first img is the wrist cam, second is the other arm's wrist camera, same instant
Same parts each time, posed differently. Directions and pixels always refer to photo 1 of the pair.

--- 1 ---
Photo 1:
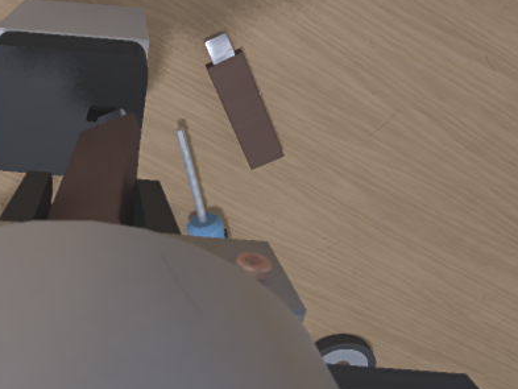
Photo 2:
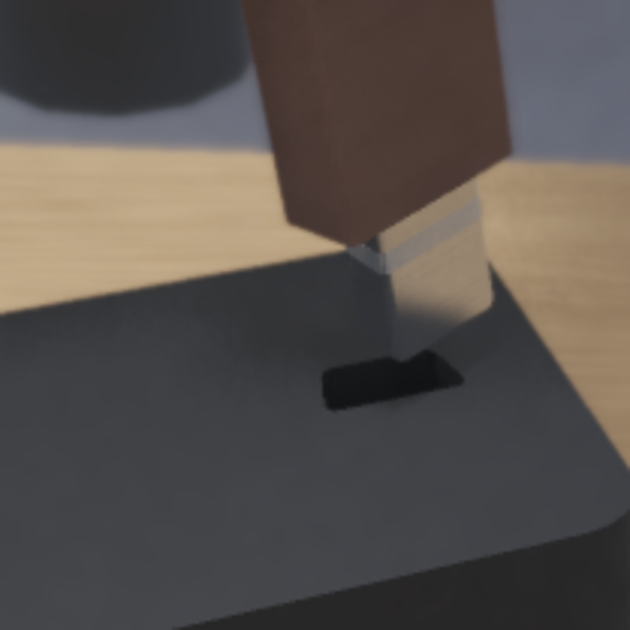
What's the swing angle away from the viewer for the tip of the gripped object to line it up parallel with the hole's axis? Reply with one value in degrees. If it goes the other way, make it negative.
-2

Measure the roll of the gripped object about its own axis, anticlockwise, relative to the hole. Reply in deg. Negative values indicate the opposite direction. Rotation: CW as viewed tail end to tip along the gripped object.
29

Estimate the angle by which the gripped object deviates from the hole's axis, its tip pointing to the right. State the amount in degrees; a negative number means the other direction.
4

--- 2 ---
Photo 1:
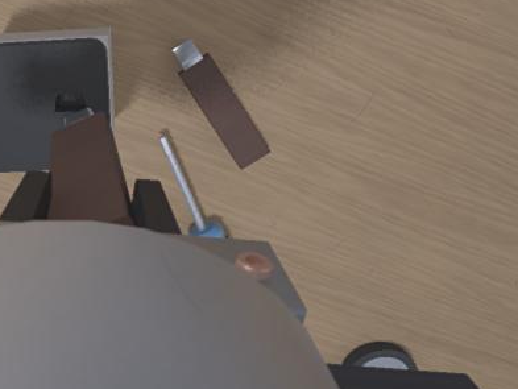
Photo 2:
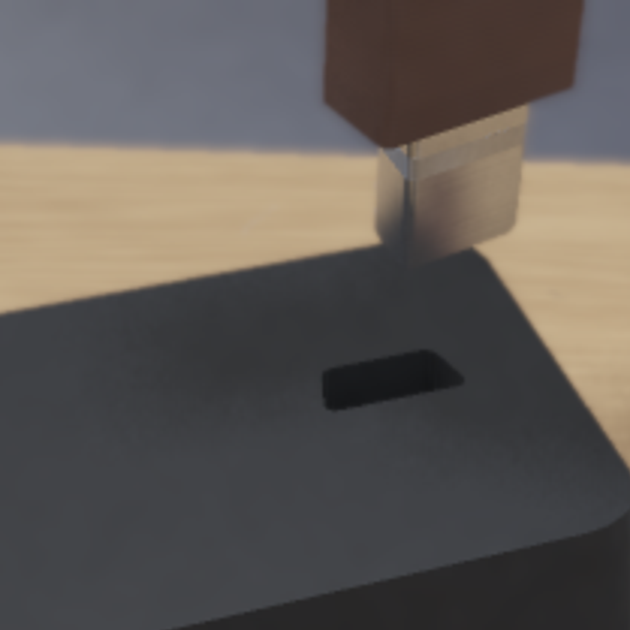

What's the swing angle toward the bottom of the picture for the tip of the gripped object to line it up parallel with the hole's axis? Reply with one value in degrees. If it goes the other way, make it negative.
7

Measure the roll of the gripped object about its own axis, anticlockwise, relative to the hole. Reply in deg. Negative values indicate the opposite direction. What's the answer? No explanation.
21

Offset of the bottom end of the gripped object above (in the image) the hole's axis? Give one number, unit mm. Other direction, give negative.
-2.9

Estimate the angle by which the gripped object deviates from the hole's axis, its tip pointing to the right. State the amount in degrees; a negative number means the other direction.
-6

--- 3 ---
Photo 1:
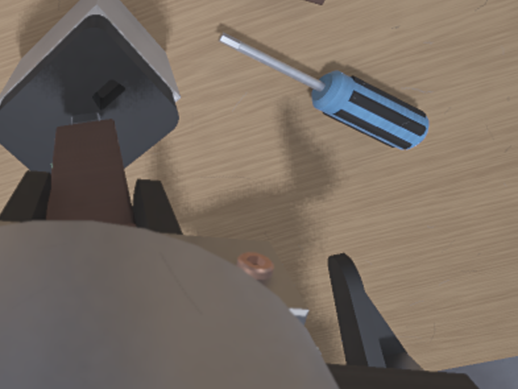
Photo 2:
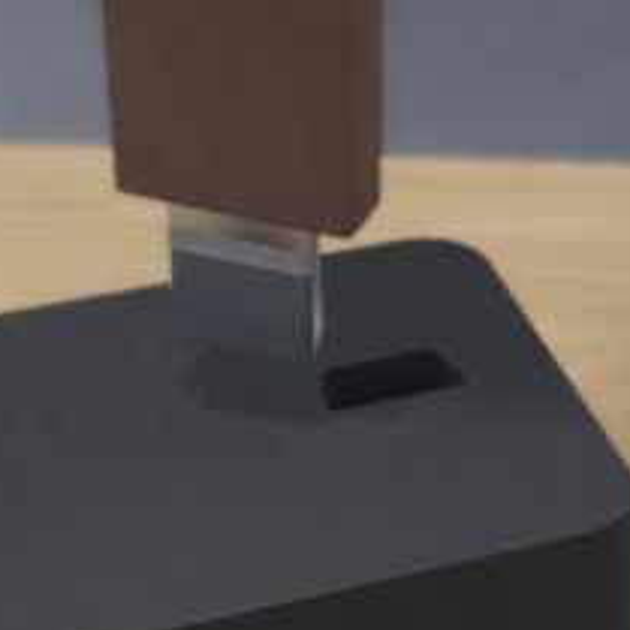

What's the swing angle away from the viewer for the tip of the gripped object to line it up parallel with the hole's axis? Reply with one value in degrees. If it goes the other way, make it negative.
-4

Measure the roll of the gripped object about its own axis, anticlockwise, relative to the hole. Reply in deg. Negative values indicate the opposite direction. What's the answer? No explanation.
-35

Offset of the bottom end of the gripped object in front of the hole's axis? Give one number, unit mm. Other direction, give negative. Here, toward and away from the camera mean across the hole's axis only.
-8.2

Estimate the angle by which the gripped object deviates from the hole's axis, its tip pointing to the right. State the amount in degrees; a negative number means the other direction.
-4

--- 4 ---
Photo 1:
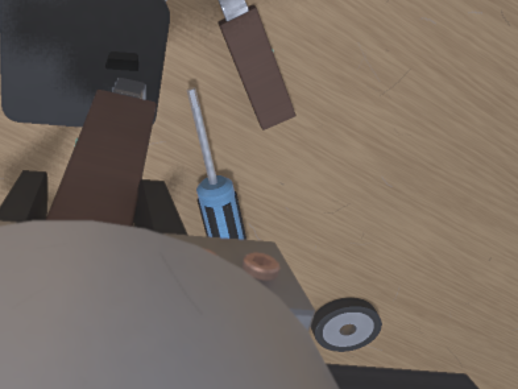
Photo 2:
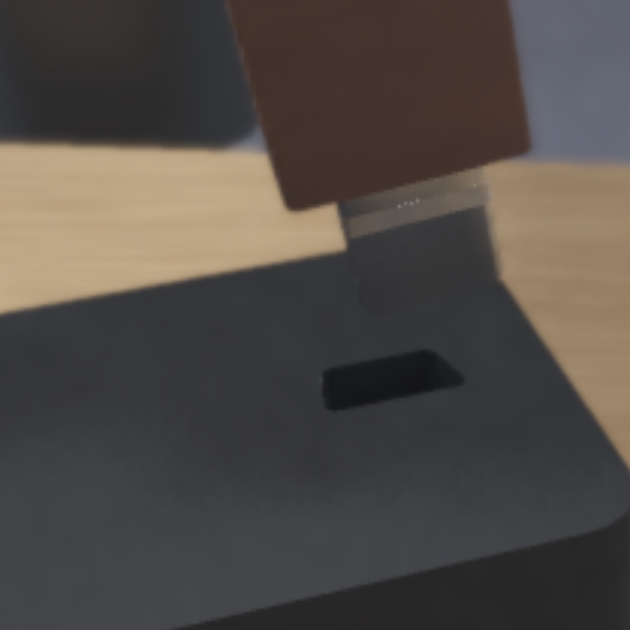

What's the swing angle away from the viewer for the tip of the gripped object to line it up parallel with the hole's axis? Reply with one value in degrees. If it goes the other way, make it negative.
8

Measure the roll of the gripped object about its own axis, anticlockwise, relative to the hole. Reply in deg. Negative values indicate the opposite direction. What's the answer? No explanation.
-5

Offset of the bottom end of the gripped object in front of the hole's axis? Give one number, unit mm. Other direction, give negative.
-5.2

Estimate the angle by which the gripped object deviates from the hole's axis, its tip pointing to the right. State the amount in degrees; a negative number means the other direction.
10

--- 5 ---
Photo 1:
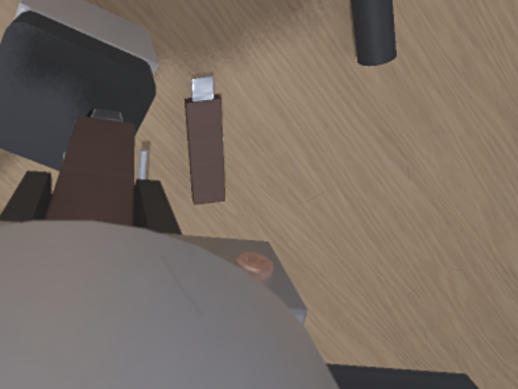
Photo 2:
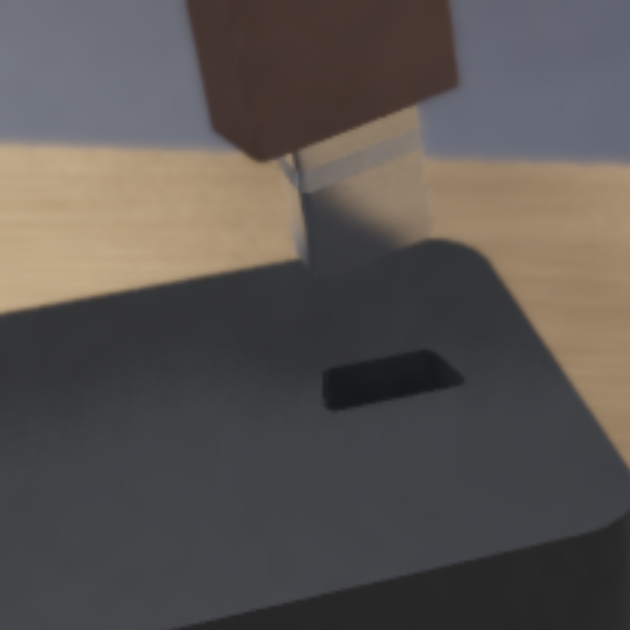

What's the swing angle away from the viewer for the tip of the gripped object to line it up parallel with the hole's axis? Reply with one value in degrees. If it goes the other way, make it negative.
-1

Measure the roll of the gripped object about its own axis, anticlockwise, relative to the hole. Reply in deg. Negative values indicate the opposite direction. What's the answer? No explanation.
16

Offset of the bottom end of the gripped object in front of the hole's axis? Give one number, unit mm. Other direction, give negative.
4.6

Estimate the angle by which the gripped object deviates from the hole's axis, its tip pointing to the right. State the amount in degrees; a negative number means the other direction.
3
